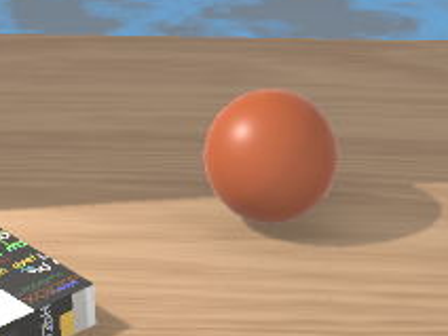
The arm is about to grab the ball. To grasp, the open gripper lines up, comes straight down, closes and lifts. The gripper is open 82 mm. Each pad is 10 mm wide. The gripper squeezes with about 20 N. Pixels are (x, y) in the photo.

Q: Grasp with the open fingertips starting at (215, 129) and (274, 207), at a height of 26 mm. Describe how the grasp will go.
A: It's held firmly, and lifts cleanly.
